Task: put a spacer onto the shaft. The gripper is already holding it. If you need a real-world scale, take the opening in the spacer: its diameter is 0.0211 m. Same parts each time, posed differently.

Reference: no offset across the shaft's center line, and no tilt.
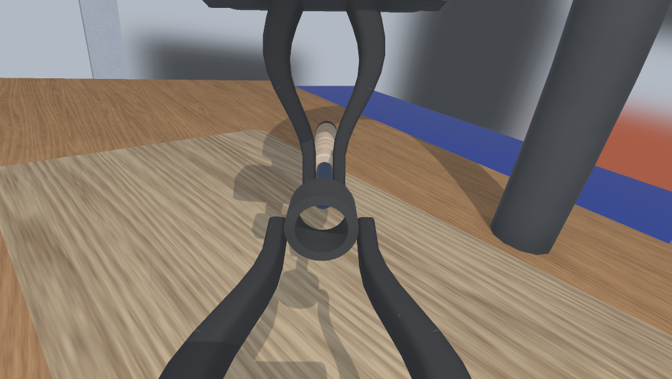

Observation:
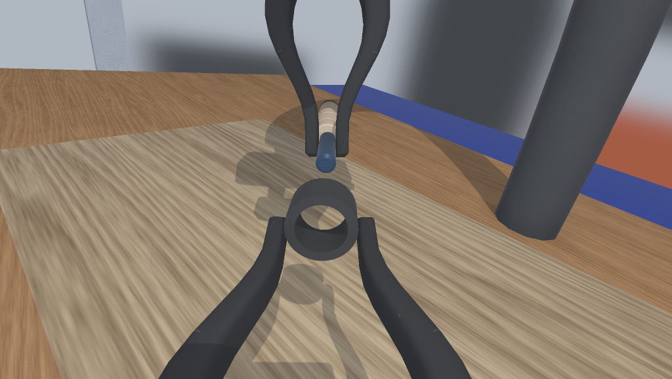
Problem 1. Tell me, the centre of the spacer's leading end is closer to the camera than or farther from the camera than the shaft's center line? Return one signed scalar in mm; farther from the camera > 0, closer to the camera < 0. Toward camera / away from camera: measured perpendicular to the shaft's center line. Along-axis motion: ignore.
17
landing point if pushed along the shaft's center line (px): [324, 198]
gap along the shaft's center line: 11 mm

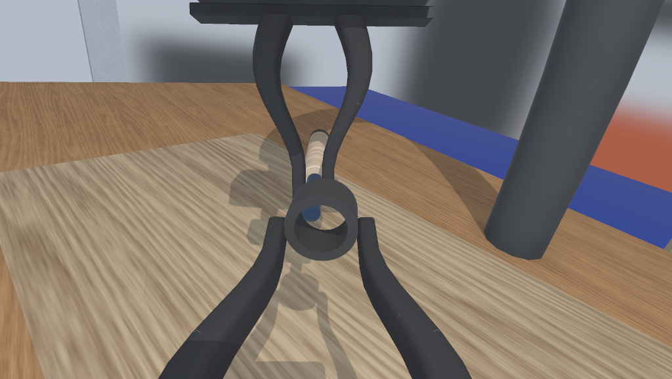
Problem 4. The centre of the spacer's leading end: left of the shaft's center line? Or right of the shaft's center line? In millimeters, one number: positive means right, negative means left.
6
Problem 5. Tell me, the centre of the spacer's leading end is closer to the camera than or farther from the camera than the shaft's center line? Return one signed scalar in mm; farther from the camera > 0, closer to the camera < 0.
-8
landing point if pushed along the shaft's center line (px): [324, 200]
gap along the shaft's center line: 9 mm

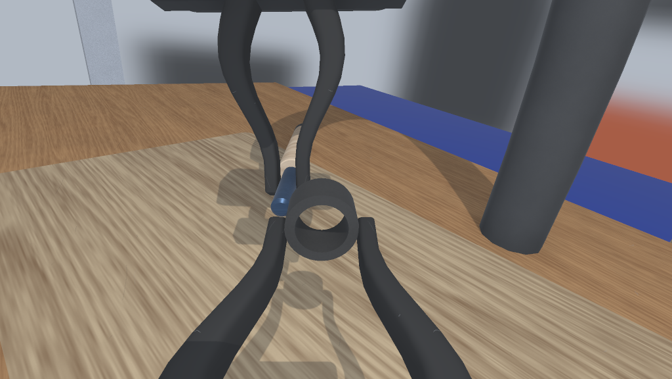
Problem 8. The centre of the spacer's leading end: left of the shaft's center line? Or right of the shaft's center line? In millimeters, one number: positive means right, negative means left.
18
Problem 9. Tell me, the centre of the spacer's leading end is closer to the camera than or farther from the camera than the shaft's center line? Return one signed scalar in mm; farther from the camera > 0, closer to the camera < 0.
-4
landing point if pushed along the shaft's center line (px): [321, 207]
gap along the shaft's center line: 2 mm

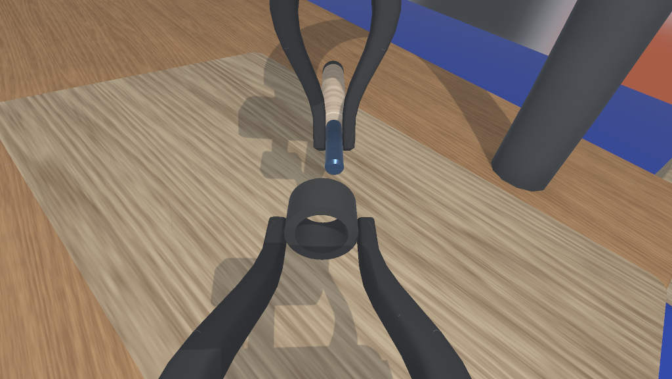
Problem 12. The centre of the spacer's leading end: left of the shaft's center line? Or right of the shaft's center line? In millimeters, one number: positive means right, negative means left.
-5
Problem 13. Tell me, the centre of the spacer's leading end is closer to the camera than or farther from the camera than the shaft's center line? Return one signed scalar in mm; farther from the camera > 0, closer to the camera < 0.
3
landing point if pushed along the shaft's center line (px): [323, 174]
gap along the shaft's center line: 23 mm

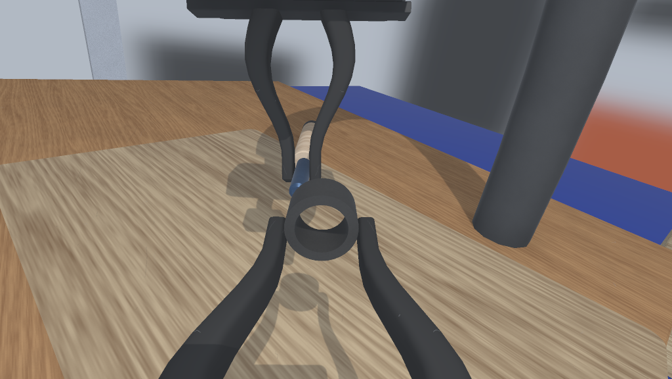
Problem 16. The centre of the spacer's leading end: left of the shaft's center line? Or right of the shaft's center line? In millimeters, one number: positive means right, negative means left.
13
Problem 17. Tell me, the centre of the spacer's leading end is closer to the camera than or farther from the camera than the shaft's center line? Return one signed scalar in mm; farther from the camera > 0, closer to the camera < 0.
-5
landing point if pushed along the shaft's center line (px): [323, 186]
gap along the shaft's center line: 26 mm
